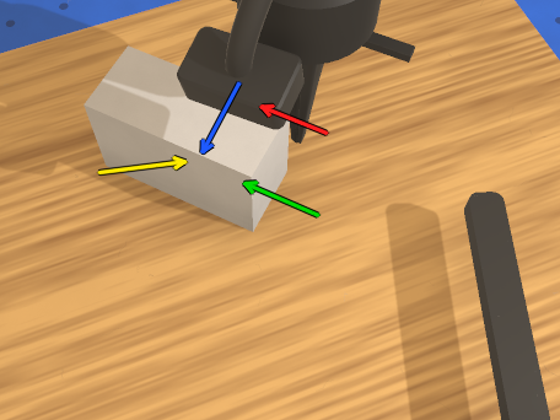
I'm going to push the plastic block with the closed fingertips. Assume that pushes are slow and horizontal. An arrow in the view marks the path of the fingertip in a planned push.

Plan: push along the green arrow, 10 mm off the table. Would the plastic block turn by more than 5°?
No.
